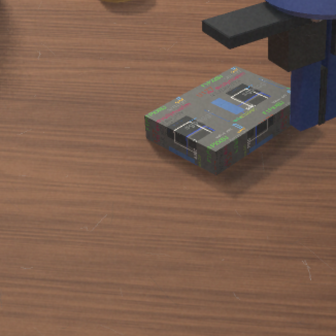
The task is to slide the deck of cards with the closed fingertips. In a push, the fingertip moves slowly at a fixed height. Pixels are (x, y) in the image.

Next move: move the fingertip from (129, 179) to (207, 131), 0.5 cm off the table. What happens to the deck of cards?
It slides along with almost no turn.
